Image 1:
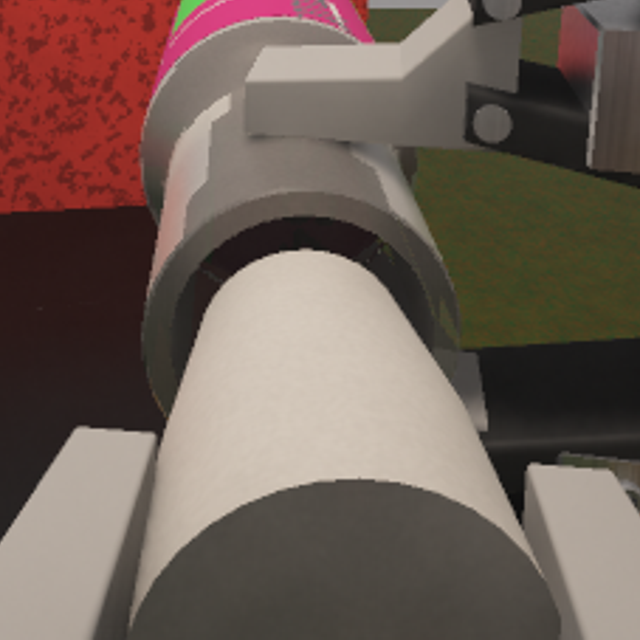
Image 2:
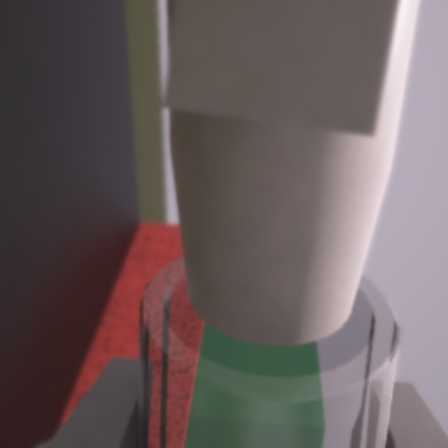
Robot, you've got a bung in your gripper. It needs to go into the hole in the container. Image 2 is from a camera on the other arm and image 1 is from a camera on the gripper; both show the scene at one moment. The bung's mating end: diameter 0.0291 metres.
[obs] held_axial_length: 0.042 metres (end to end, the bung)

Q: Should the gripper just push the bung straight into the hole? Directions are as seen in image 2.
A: Yes. It's lined up and straight, so guide it straight in.
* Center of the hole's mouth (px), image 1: (302, 341)
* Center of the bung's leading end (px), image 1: (302, 348)
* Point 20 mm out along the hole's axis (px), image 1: (317, 457)
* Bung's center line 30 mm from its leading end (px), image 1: (328, 549)
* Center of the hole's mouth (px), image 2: (268, 300)
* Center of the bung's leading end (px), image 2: (268, 290)
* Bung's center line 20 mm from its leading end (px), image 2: (278, 157)
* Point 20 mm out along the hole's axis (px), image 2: (277, 167)
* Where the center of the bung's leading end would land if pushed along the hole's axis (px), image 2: (268, 299)
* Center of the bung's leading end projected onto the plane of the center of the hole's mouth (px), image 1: (301, 341)
